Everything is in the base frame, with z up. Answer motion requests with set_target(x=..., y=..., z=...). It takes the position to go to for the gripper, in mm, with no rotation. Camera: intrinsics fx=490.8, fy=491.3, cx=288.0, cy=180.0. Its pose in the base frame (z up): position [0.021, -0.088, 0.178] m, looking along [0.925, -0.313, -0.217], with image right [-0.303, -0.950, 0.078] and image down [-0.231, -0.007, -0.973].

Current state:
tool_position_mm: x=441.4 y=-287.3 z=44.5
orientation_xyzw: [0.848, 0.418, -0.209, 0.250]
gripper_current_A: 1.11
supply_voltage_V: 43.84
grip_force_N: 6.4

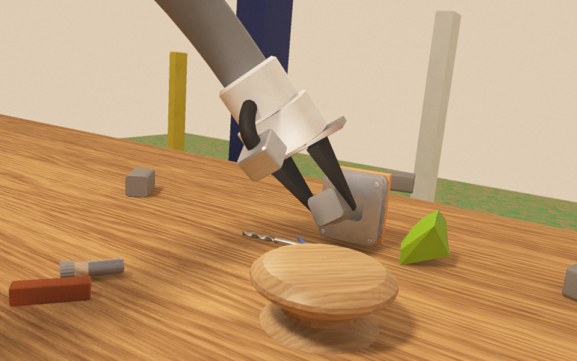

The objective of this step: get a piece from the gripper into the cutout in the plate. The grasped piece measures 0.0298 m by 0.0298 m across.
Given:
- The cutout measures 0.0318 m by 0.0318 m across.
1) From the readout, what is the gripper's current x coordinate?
441.4 mm
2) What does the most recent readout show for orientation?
[0.848, 0.418, -0.209, 0.250]
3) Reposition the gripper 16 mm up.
set_target(x=441.4, y=-287.3, z=60.5)
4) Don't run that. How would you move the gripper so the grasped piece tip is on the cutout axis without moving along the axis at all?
set_target(x=440.8, y=-287.9, z=40.3)
